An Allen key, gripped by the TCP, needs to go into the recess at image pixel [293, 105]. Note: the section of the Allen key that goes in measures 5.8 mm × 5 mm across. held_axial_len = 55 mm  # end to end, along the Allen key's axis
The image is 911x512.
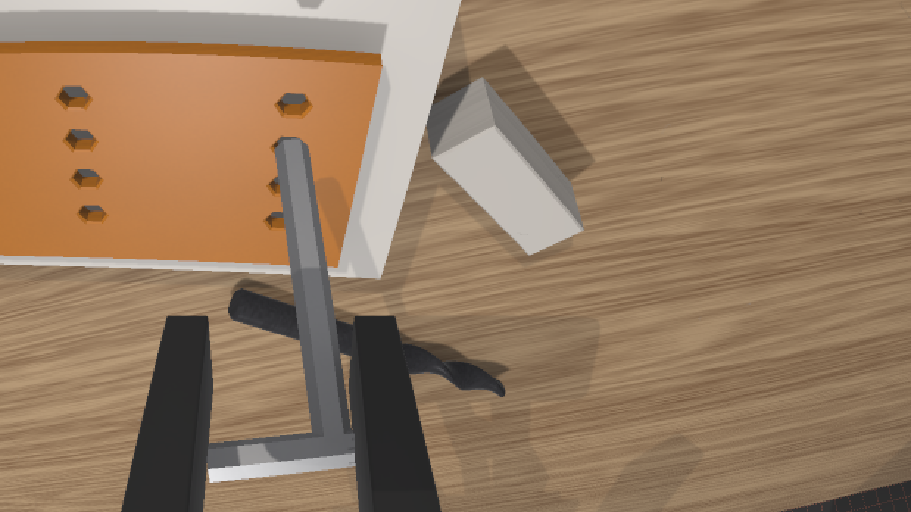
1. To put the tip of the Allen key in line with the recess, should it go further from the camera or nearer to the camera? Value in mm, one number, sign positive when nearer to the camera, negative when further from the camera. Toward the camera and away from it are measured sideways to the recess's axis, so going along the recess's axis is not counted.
-5.3
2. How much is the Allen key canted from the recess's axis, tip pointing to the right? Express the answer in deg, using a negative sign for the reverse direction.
-6
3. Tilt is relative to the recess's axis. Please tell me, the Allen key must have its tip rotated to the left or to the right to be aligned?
To the right.
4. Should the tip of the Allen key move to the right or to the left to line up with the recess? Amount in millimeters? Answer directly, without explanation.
0.6 mm right
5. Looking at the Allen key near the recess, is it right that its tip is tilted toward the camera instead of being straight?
Yes
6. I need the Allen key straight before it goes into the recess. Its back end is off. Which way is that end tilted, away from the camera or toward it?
Away from the camera.
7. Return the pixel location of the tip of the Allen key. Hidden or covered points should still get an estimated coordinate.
(291, 146)
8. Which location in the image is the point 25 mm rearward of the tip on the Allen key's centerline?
(310, 278)
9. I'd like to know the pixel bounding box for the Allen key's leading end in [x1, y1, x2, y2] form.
[275, 137, 307, 154]
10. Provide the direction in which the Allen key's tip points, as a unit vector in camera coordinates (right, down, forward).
[-0.11, -0.93, 0.34]
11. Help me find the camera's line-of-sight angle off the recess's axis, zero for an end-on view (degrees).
42
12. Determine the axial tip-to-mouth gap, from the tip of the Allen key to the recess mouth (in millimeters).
16.1
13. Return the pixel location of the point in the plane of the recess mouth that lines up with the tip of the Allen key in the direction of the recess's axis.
(290, 84)
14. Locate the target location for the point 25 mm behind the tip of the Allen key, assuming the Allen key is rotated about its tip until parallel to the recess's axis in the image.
(292, 263)
